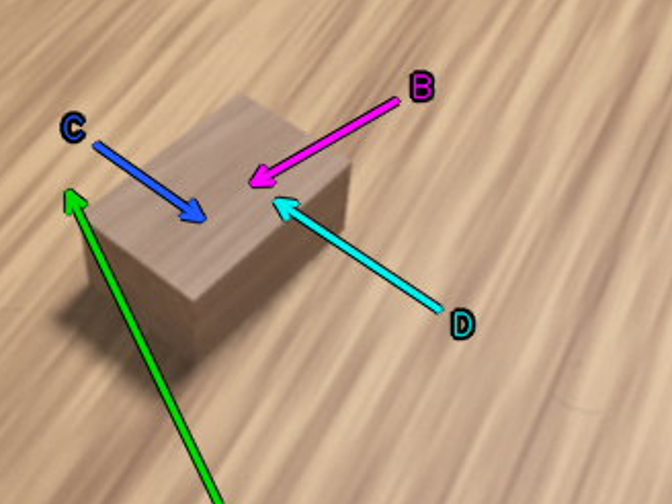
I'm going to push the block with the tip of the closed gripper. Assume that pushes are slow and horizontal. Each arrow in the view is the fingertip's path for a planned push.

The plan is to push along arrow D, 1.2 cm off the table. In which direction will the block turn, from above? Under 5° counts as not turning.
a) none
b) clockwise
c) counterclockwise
c
